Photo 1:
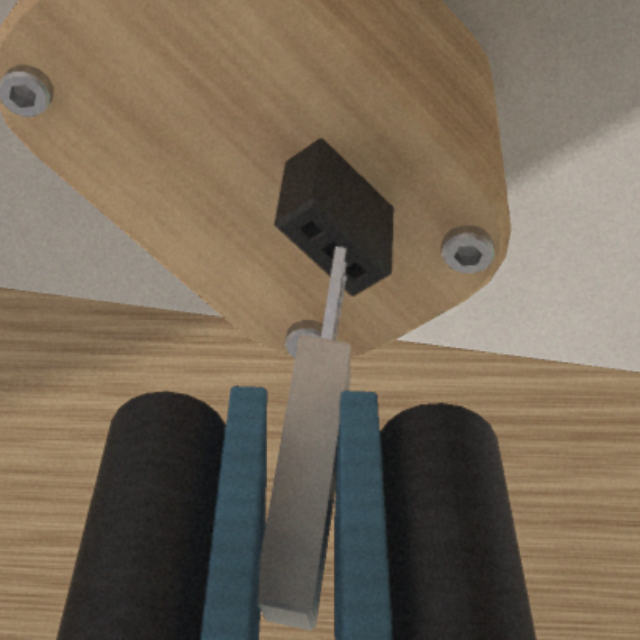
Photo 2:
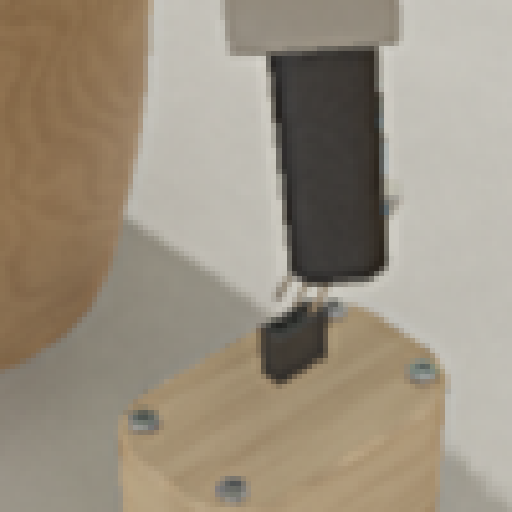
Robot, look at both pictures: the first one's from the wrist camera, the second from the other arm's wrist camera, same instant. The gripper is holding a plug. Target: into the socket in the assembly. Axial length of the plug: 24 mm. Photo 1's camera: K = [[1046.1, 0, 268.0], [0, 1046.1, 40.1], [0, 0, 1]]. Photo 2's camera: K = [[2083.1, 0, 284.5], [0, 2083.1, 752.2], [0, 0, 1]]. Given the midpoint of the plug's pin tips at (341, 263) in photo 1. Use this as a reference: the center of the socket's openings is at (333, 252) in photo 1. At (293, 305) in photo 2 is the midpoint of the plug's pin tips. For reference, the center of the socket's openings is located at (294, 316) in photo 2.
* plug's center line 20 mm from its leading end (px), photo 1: (295, 552)
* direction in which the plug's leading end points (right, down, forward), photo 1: [0.18, -0.81, 0.56]
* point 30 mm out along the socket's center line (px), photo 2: (295, 124)
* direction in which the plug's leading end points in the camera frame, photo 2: [-0.42, 0.51, 0.75]
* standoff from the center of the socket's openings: 1.4 mm
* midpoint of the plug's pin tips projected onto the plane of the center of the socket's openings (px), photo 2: (293, 313)
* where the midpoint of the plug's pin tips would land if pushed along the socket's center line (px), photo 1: (342, 251)
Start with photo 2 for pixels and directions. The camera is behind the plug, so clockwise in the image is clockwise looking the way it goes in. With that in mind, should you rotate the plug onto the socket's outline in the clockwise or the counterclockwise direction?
Rotate it in the counterclockwise direction.
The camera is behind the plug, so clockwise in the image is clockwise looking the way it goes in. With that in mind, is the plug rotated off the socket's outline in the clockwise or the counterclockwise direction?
It's rotated off in the clockwise direction.
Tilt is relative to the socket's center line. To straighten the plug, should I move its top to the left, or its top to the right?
Top to the left
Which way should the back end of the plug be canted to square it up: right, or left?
It should be canted left.
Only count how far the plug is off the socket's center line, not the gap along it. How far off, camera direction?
0.7 mm too far from the camera.
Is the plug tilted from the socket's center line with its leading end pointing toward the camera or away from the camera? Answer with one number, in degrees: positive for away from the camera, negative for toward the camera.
5
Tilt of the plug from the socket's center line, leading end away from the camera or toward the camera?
away
